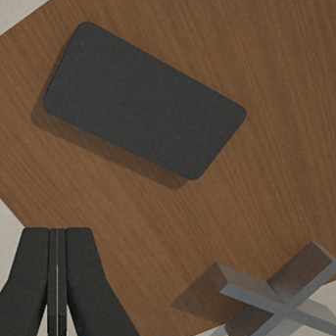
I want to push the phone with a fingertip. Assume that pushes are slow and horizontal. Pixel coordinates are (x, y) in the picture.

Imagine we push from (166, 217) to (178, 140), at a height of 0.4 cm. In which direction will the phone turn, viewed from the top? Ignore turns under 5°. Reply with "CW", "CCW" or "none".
CCW
